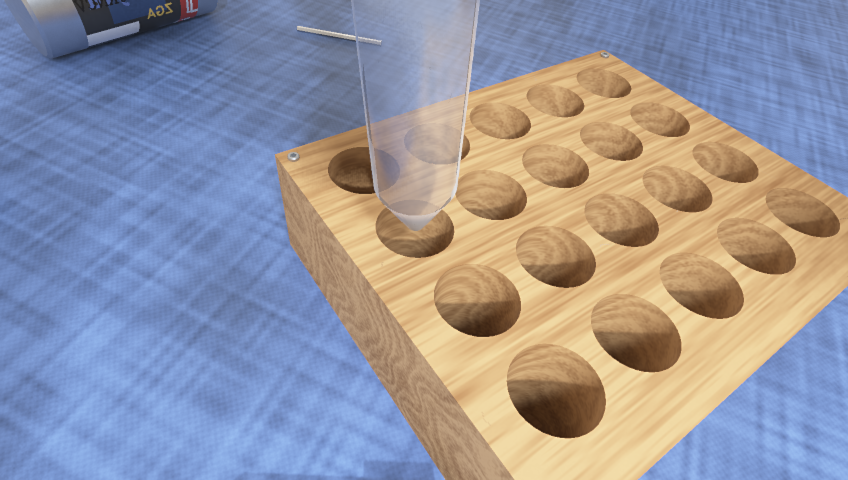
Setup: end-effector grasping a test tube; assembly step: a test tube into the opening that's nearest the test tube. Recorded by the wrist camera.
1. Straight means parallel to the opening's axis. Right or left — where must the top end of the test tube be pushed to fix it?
It must be pushed to the right.
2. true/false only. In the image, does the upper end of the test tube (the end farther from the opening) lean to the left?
true
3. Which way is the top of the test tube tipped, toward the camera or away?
toward
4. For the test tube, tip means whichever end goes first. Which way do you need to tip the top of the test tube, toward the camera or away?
away
